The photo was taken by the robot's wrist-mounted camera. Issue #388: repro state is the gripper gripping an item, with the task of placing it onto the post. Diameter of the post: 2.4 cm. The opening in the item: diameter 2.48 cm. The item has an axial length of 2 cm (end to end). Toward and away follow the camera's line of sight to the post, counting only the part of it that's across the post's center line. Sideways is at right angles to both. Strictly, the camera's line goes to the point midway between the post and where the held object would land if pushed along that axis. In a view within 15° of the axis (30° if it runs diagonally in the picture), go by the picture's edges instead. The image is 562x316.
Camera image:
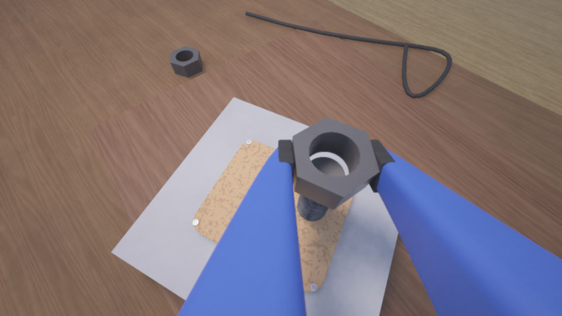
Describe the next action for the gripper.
It's lined up and straight, so push it straight on.
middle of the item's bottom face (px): (326, 171)
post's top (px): (325, 173)
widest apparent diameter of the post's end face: 39 px
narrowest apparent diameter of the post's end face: 33 px
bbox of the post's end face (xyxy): [306, 157, 344, 191]
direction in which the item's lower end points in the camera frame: [-0.01, 0.49, 0.87]
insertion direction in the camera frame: [0.00, 0.50, 0.87]
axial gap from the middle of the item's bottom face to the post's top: 3.9 mm
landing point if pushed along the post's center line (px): (325, 174)
